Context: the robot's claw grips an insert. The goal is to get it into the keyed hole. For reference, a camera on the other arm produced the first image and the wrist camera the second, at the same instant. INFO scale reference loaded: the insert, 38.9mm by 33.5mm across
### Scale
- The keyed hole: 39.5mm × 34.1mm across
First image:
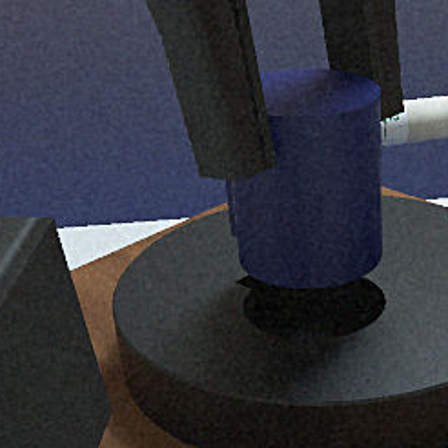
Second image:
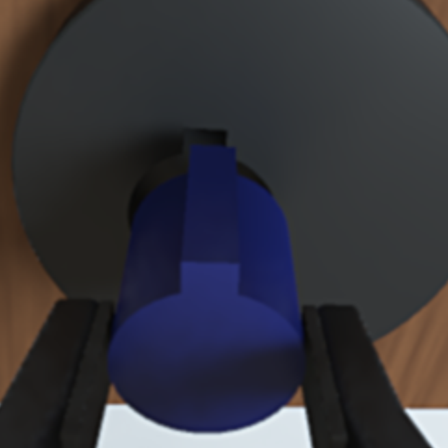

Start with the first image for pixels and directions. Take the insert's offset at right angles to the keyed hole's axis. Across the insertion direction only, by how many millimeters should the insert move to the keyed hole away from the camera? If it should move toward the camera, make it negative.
-2.8 mm
